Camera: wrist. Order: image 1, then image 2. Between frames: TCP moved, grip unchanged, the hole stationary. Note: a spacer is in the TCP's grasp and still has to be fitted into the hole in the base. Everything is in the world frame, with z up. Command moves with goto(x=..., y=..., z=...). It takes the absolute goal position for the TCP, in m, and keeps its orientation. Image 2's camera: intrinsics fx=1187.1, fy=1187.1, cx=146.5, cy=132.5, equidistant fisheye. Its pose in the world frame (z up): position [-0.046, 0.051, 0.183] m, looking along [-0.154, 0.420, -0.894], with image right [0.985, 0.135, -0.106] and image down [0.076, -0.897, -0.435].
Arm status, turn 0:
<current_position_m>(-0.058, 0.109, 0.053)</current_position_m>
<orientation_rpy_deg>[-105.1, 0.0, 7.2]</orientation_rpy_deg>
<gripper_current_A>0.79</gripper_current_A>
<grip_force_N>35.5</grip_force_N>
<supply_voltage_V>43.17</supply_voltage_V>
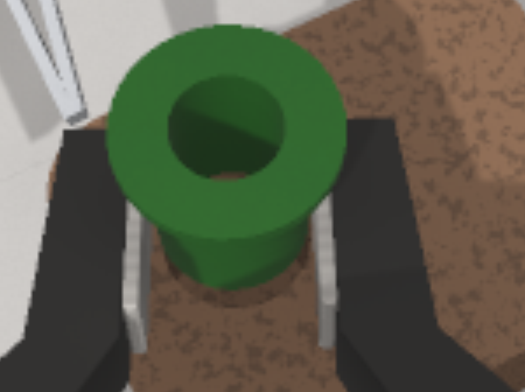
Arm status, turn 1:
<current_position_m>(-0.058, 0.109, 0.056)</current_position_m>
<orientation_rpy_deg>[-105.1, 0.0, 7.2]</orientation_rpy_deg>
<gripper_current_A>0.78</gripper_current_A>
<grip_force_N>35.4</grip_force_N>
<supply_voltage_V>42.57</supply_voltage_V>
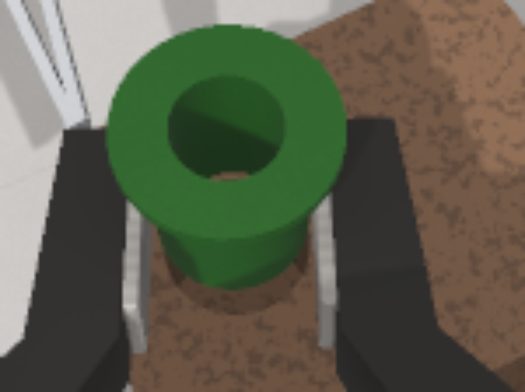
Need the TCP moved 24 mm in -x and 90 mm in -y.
goto(x=-0.082, y=0.019, z=0.056)
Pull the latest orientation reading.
[-105.1, 0.0, 7.2]
